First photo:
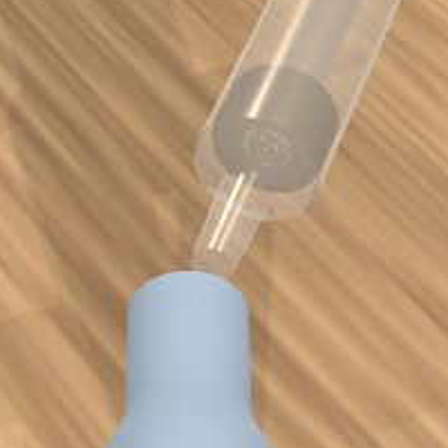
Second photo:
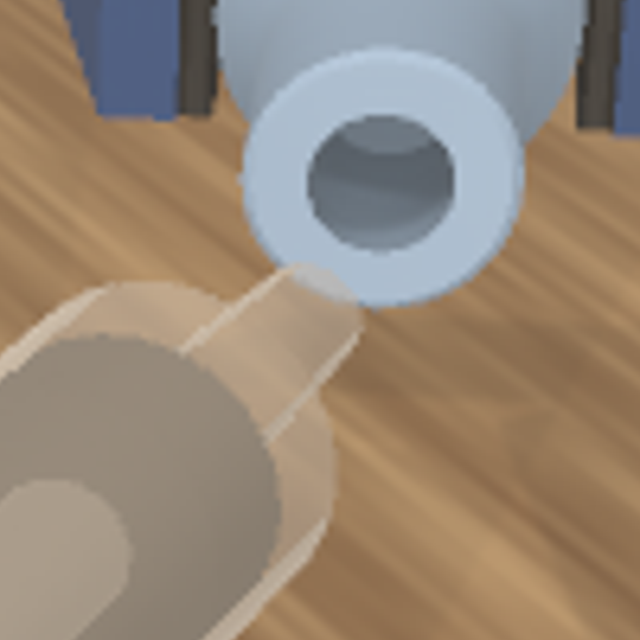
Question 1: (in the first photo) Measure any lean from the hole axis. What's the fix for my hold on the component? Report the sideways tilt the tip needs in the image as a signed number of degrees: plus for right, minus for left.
18°
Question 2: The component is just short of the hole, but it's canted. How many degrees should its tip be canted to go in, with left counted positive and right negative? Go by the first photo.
-18°
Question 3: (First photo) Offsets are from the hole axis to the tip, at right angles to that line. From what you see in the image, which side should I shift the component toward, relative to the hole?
The left
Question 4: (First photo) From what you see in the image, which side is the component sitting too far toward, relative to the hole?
The right
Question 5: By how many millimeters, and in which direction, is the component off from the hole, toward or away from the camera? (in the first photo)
2 mm away from the camera
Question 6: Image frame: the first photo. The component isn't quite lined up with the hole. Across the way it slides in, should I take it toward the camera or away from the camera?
toward
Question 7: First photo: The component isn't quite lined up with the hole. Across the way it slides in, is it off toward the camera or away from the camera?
away
